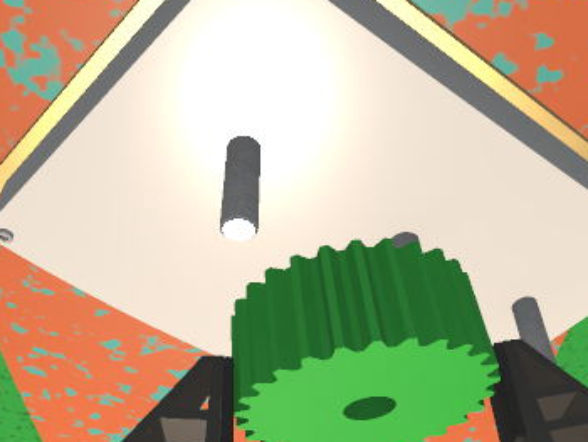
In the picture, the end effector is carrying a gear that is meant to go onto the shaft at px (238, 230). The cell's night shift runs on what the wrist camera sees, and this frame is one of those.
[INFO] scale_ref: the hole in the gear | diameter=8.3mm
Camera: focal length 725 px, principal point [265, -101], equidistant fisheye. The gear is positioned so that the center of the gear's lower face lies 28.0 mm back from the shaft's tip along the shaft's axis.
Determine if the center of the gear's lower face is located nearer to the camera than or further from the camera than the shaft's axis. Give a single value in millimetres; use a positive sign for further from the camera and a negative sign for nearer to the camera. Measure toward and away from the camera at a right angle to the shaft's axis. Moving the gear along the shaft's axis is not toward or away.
-7.1
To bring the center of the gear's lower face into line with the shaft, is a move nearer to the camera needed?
no
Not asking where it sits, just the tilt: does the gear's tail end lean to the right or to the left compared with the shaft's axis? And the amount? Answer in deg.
right, 4°
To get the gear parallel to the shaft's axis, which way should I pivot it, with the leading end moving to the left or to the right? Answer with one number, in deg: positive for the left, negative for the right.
-4
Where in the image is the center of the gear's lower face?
[352, 314]
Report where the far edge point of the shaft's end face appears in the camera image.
[239, 240]
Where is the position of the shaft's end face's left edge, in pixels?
[222, 230]
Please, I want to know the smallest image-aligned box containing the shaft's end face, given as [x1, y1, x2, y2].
[222, 219, 255, 240]
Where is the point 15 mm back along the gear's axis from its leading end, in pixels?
[365, 386]
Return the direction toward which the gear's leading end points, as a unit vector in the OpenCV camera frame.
[-0.06, -0.38, 0.93]
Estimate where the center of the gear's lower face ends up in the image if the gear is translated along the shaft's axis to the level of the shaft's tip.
[342, 204]
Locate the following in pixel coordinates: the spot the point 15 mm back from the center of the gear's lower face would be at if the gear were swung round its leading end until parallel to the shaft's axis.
[359, 386]
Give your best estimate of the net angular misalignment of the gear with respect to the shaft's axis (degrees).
4°
